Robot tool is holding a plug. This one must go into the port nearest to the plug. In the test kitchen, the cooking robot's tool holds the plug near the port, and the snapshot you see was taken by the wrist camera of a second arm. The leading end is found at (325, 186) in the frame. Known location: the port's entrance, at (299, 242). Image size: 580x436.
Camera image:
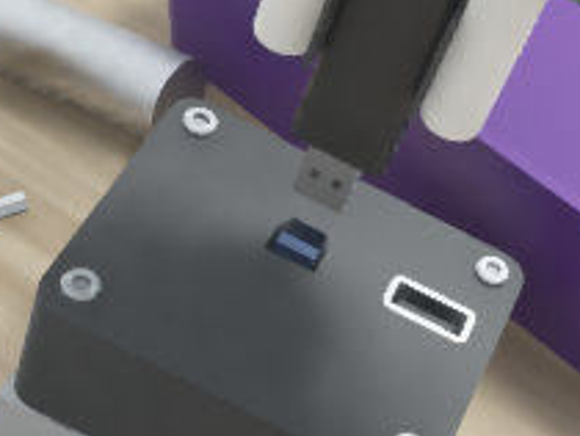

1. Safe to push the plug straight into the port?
Yes. It's lined up and straight, so slide it straight in.
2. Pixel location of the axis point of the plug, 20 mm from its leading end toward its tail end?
(361, 99)
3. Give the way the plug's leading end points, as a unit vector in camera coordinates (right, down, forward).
[-0.35, 0.65, 0.68]
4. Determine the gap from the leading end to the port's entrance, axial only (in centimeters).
1.4
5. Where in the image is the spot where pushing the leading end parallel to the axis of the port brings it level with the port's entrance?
(301, 243)
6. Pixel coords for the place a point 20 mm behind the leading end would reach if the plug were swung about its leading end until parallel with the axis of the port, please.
(361, 99)
